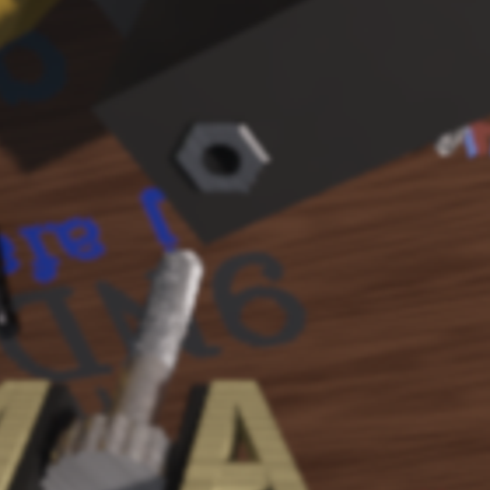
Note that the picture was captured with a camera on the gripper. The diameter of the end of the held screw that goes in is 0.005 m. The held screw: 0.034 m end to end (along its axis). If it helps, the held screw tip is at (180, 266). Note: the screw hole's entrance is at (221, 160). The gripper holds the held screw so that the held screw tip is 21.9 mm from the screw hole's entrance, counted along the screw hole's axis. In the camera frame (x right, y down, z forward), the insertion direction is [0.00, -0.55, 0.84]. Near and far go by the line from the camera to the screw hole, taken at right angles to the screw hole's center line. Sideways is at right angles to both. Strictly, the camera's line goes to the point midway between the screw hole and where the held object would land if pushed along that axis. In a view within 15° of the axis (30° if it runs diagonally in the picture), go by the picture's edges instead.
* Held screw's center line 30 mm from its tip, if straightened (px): (117, 466)

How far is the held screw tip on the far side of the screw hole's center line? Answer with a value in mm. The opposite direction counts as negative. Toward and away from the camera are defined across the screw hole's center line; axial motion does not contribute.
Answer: 0.4

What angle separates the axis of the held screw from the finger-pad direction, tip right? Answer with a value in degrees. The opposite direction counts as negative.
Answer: 0
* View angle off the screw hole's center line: 35°
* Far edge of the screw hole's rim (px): (216, 176)
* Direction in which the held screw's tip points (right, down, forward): [0.00, -0.55, 0.84]
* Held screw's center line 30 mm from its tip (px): (117, 466)

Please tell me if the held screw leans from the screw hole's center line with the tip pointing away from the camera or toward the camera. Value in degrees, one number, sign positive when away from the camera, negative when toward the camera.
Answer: 0

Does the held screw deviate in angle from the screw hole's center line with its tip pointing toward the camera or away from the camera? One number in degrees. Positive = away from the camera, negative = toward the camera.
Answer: 0
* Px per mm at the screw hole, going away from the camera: 6.4
